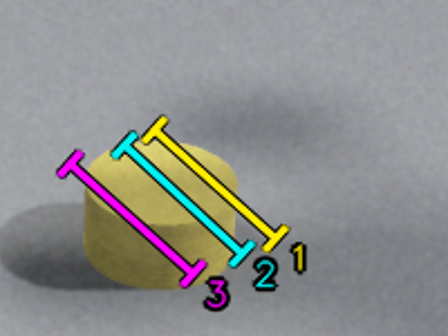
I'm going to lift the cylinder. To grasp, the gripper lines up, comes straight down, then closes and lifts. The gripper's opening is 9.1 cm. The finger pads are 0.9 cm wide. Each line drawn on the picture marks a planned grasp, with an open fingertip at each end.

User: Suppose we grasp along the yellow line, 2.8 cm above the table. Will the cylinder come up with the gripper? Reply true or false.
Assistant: false
